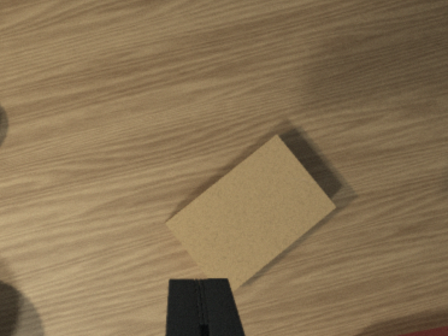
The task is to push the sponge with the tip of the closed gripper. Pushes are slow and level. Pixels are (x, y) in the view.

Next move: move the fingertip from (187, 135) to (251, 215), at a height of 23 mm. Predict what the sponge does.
It slides along with almost no turn.
